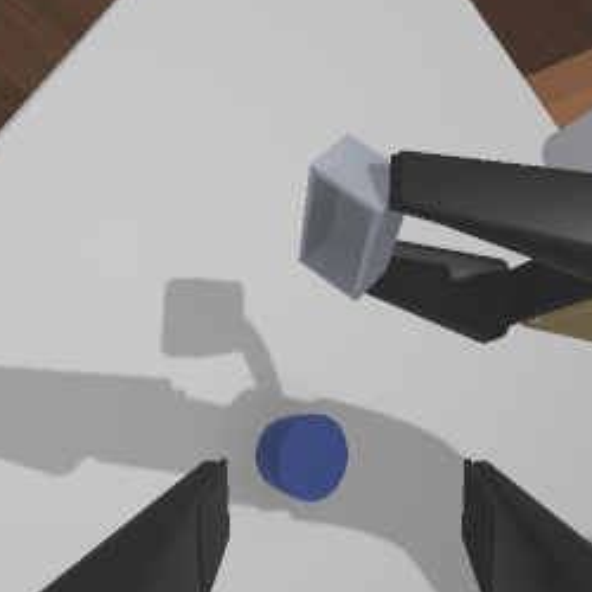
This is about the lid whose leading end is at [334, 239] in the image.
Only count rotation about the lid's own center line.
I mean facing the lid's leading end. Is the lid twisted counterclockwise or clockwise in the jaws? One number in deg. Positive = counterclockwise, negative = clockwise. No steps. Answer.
24
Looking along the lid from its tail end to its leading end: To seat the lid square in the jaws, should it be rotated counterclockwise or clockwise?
counterclockwise
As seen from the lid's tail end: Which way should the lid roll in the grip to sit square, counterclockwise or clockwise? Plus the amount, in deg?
counterclockwise, 24°
